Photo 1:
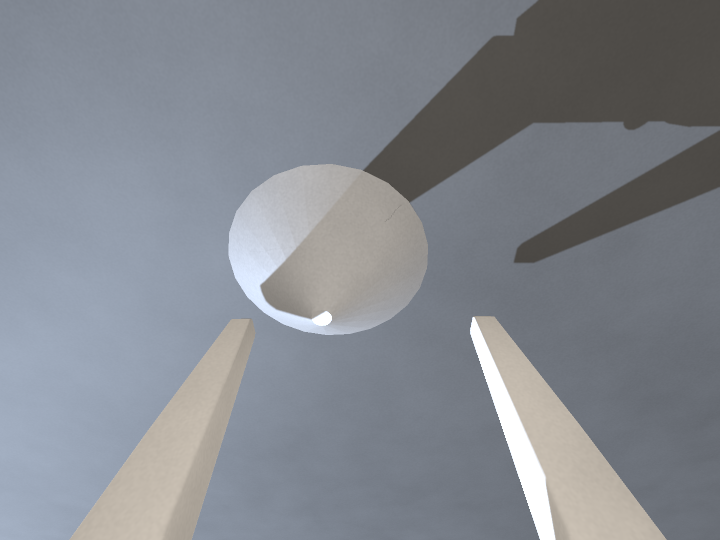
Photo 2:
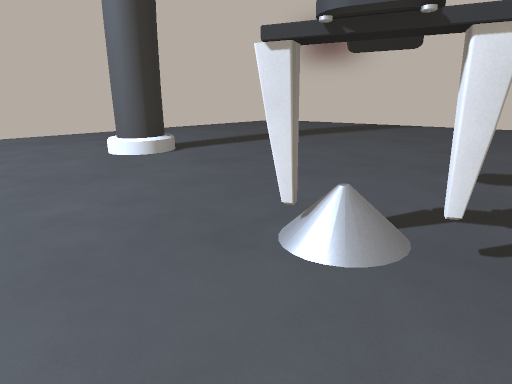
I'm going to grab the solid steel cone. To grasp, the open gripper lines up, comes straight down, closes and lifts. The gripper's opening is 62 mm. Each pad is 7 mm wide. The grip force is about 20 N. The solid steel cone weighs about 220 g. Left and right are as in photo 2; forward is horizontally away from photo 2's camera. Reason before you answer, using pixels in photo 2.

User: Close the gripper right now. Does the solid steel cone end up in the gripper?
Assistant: Open fingertips: (295, 203) and (444, 216)
Their height above the table: 18 mm
Way in: clear.
The fingers overlap it by 5 mm from their tips.
They meet a corner or a slope.
That's too steep for friction to hold.
Answer: No
